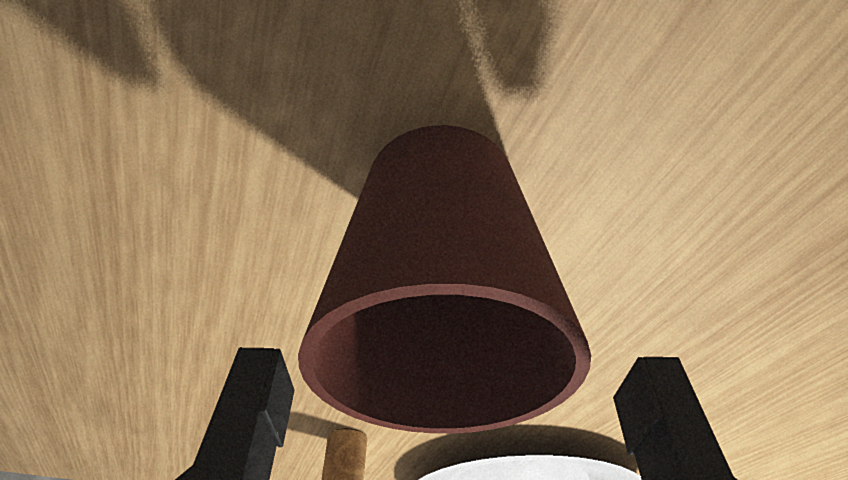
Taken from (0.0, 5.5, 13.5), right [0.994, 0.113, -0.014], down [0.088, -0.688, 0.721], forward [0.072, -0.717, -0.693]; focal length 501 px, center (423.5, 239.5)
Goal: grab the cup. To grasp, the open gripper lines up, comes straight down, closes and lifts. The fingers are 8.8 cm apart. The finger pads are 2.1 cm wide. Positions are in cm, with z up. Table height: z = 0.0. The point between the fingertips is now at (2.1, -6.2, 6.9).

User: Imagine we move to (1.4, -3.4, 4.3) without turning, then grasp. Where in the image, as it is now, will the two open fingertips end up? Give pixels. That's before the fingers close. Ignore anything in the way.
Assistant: (272, 223) and (615, 232)

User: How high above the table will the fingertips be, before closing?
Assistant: 4.3 cm

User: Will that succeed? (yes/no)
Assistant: yes

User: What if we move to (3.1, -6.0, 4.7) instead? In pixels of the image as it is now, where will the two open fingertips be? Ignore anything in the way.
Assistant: (335, 302) and (638, 309)

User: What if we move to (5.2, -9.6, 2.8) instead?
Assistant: (401, 322) and (638, 328)

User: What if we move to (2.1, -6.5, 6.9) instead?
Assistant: (289, 375) and (619, 383)

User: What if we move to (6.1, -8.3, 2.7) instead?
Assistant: (430, 300) and (679, 306)

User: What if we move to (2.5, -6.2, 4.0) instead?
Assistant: (318, 284) and (609, 291)

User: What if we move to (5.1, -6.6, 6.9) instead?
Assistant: (401, 384) and (724, 392)

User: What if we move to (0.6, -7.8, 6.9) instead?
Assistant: (239, 393) and (551, 400)
